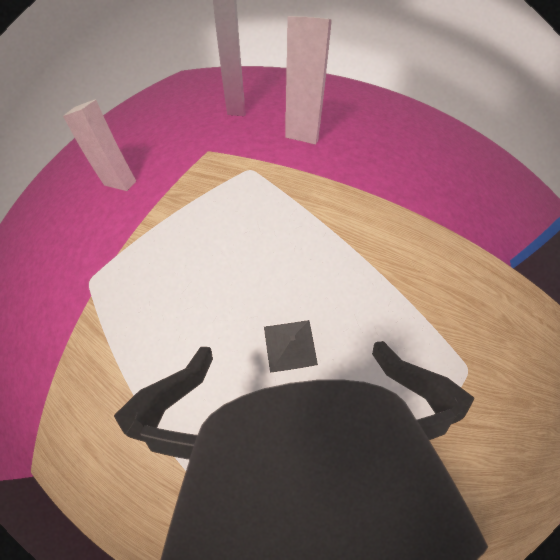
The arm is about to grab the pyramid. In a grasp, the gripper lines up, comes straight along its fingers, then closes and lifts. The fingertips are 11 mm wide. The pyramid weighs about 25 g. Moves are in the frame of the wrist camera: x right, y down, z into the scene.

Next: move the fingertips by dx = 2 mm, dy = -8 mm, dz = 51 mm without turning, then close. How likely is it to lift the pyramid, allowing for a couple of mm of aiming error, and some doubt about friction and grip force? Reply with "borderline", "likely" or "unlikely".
borderline
